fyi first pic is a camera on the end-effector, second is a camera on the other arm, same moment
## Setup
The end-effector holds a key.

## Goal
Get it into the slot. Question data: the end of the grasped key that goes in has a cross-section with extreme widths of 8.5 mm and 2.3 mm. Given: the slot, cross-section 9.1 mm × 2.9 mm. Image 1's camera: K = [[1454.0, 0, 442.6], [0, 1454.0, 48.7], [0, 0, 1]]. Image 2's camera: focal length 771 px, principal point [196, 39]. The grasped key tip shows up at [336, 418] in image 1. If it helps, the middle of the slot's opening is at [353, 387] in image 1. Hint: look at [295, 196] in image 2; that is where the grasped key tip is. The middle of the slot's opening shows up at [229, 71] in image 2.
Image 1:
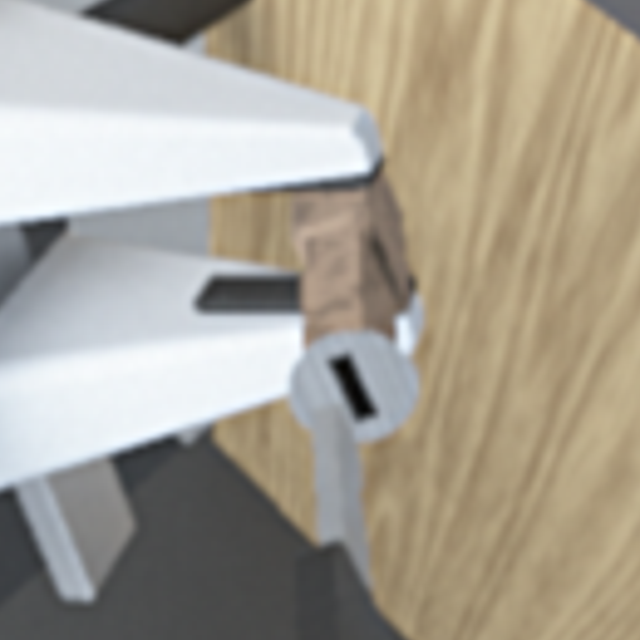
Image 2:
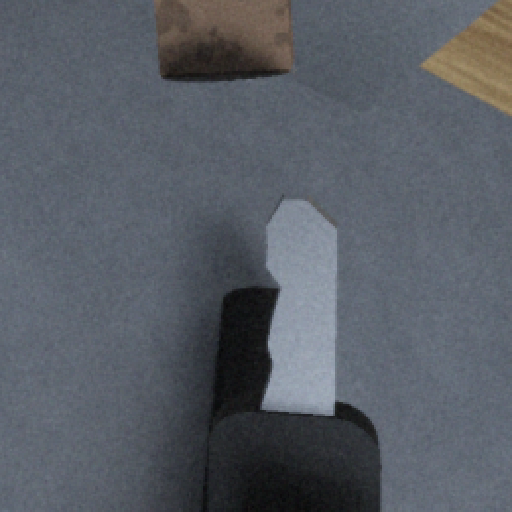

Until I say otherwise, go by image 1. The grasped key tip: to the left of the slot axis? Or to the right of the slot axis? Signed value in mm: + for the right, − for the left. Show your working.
Tip at [336, 418], slot at [353, 387]
Gap along the axis ≈ 13.5 mm
Pushed straight in, it lands at [337, 342]
Its miss has a component of 15.8 px to the left
Scale that way ≈ 9.21 px/mm
Offset = 15.8 / 9.21 = 1.7 mm
Final answer: -1.7
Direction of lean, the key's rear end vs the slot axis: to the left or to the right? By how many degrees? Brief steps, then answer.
Tip at [336, 418]
20 mm back along its center line: [348, 567]
If it were straight, that would be at [336, 558]
The difference has a component of 12.2 px to the right
At about 11.54 px/mm, that's 12.2 / 11.54 = 1.1 mm
Its rear end leans asin(1.1 / 20) = 3° that way, so its tip points to the left
Final answer: 3° right
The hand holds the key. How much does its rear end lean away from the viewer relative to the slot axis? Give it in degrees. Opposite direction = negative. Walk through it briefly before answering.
Tip at [336, 418]
20 mm back along its center line: [348, 567]
If it were straight, that would be at [336, 558]
The difference has a component of 9.0 px away from the viewer
At about 9.17 px/mm, that's 9.0 / 9.17 = 1.0 mm
Its rear end leans asin(1.0 / 20) = 3° that way, so its tip points toward the viewer
Final answer: 3
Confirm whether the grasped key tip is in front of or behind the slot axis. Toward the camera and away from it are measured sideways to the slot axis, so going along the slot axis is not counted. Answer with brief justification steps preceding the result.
Image 1: tip at [336, 418], slot at [353, 387]
Image 2: tip at [295, 196], slot at [229, 71]
Let g be the gap along the axis, d the offset away from image 1's camera, and s the offset to the right in image 1
s ≈ -1.7 mm
In image 1 it looks 2.9 mm out along the axis: 0.57 g + 0.82 d + 0.01 s = 2.9
In image 2 it looks 13.4 mm out along the axis: 0.99 g + 0.03 d - 0.12 s = 13.4
Solving: g = 13.5 mm, d = -5.8 mm
Final answer: in front
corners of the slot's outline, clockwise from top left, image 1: [325, 359], [350, 350], [380, 415], [355, 424]
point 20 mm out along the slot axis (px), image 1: [355, 509]
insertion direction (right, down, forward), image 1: [-0.07, -0.37, 0.93]
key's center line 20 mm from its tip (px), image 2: [294, 376]
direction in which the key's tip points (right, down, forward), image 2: [-0.01, -0.99, -0.12]
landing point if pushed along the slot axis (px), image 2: [288, 67]
